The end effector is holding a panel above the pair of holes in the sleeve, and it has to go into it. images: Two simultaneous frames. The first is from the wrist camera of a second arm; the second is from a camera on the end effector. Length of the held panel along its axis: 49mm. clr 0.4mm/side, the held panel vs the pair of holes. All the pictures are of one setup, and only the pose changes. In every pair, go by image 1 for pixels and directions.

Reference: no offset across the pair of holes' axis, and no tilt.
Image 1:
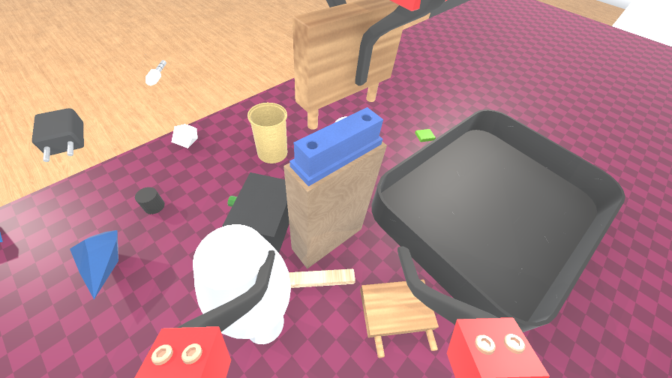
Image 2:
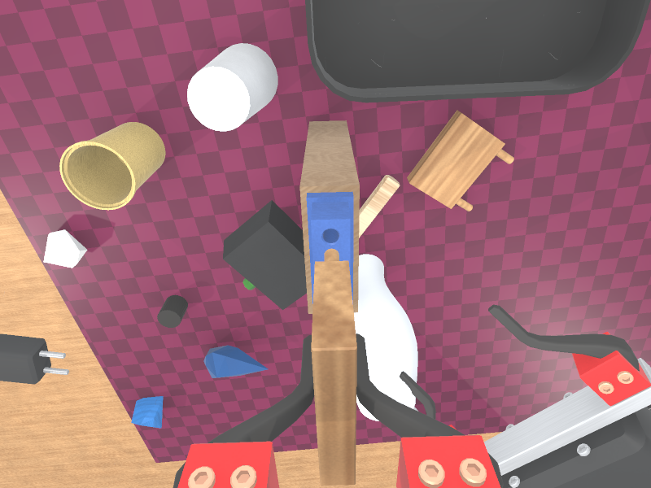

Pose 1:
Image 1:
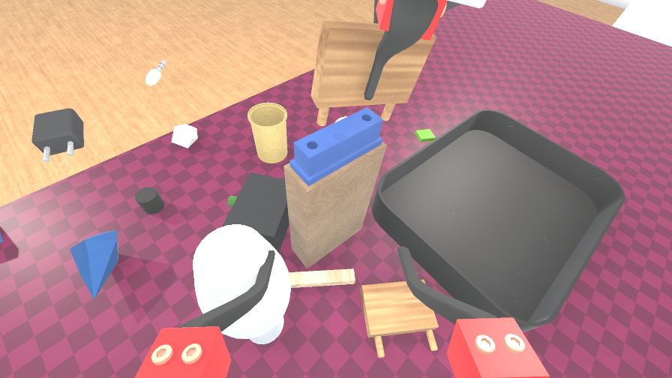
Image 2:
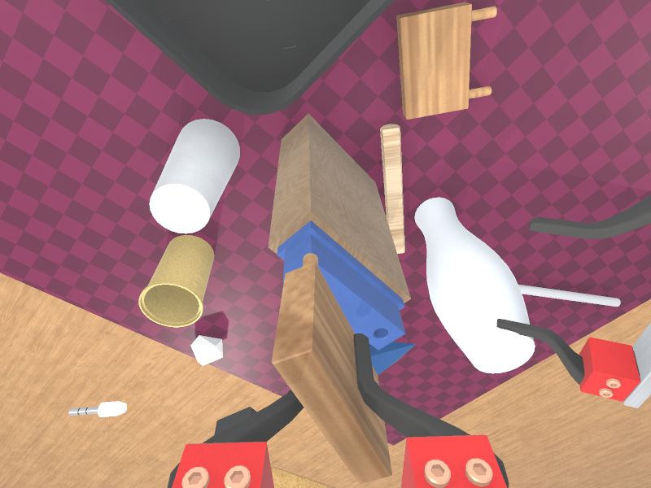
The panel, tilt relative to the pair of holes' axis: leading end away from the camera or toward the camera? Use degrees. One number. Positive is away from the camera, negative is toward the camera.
-3
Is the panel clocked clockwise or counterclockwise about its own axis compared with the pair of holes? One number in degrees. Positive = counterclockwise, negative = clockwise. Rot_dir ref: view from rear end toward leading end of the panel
-19
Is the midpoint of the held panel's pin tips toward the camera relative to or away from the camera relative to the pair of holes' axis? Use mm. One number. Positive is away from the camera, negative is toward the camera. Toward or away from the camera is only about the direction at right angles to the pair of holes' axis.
6

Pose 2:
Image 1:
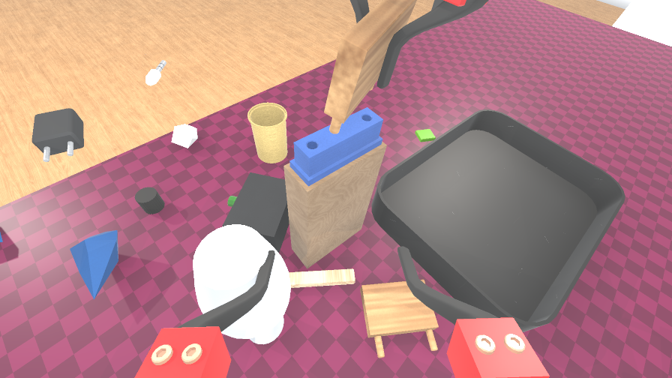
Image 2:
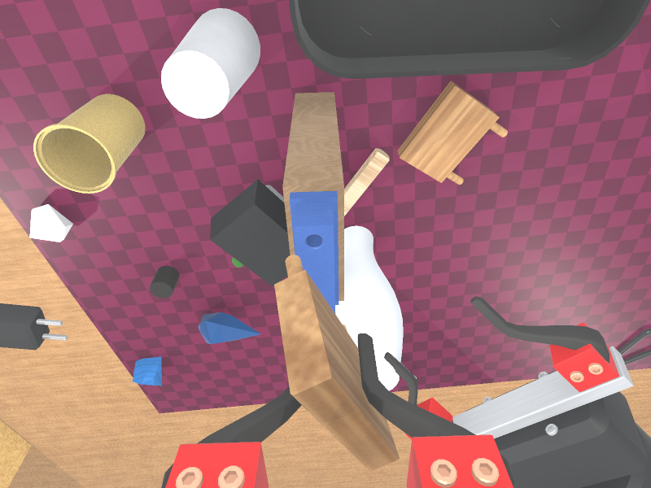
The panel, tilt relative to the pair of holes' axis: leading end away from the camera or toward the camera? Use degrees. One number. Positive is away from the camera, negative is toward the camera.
7
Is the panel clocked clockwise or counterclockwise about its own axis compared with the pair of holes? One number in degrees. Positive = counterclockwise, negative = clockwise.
22
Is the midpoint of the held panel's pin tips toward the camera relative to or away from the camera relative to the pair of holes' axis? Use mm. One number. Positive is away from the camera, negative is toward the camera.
4

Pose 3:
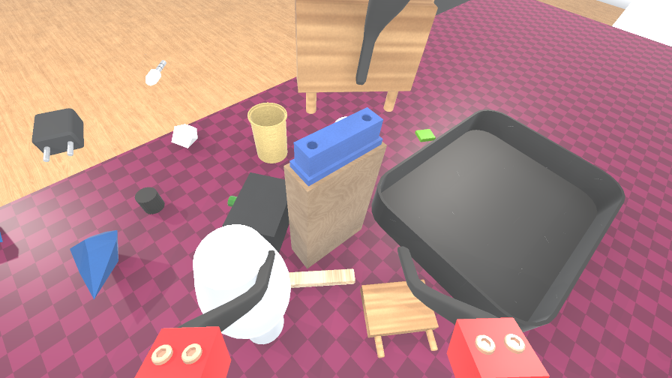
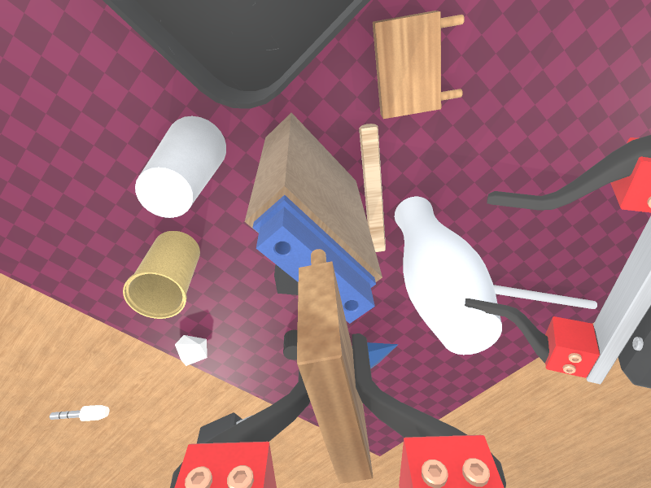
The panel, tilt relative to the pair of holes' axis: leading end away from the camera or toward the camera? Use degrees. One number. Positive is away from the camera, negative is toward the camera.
0
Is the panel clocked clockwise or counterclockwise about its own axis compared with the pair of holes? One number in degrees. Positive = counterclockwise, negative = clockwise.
-31
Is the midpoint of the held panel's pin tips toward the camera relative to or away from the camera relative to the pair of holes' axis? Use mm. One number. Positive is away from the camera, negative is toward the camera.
-3

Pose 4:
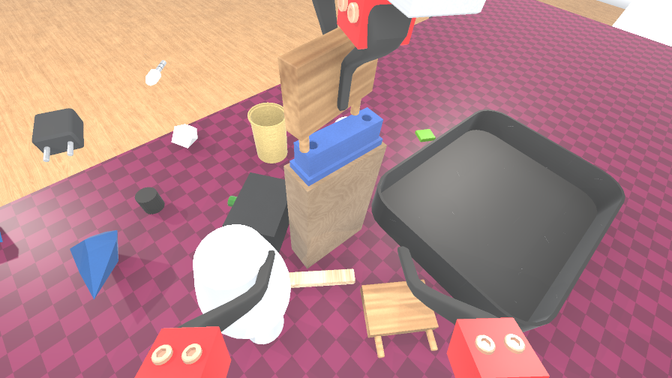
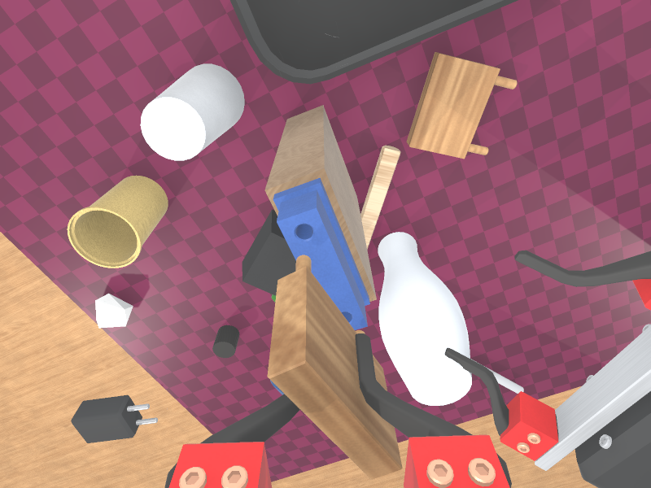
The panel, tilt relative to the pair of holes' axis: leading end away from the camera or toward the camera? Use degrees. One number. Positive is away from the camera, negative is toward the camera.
2
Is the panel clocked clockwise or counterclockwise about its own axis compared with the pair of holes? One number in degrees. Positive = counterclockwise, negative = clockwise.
9
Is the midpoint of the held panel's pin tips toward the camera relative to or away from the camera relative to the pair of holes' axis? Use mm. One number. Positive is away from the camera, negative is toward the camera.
-5
